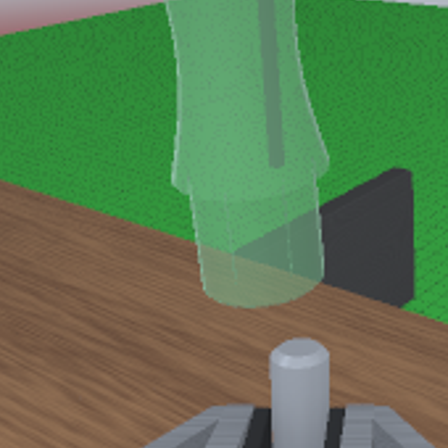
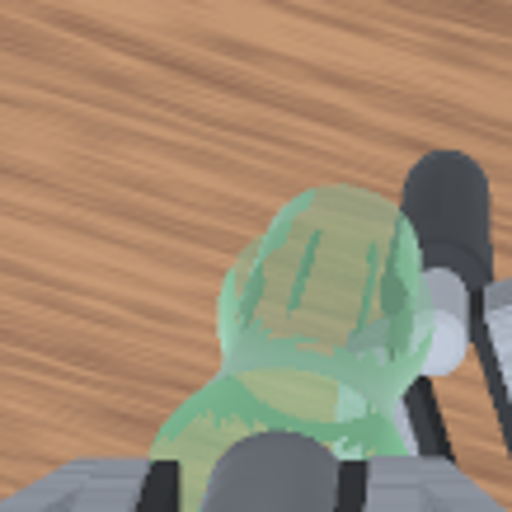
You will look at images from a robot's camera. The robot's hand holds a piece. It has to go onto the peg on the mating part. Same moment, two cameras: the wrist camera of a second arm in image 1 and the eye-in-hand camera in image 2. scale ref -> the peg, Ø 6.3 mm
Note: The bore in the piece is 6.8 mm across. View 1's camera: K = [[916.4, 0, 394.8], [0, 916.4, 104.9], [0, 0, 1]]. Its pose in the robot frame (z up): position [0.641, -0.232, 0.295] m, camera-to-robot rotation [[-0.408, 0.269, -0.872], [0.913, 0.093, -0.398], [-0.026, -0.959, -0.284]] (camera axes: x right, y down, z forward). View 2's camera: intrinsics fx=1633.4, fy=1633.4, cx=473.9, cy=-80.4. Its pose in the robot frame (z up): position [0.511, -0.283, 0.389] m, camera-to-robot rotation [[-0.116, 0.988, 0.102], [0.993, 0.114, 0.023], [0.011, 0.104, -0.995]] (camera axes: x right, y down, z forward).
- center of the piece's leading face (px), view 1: [264, 277]

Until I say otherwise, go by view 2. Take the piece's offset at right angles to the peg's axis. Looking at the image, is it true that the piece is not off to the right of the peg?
Yes
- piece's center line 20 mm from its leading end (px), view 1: [245, 118]
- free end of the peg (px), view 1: [299, 347]
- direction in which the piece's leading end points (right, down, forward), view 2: [0.01, -0.15, 0.99]
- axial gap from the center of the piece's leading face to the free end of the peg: 3.8 mm
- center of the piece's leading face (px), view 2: [341, 259]

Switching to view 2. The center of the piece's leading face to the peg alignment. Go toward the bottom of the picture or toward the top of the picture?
down

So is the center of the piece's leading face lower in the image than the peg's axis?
no
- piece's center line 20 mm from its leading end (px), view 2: [318, 349]
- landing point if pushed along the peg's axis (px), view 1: [265, 307]
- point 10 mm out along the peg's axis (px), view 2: [430, 374]

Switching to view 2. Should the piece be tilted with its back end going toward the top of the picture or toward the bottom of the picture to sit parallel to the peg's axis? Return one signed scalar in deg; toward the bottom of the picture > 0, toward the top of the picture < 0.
-9

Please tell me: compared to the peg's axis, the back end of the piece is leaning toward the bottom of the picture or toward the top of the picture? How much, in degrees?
9° down
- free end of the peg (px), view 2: [433, 345]

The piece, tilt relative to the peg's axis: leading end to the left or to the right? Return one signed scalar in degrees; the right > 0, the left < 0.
1
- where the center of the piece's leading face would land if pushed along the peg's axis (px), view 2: [344, 251]
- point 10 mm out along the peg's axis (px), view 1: [297, 258]
